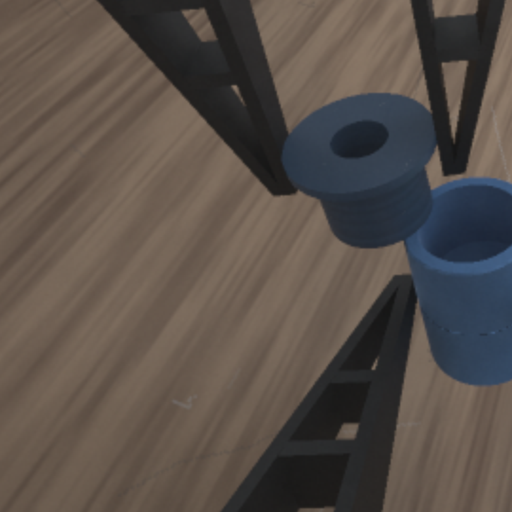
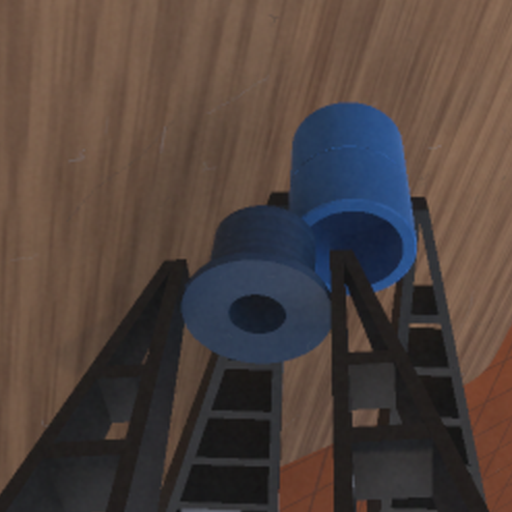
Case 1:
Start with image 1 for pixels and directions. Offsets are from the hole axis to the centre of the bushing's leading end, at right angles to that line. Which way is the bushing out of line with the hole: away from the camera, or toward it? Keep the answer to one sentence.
It is out of line away from the camera.

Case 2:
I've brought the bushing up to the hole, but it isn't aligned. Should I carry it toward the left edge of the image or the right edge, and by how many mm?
The right edge, 16.0 mm
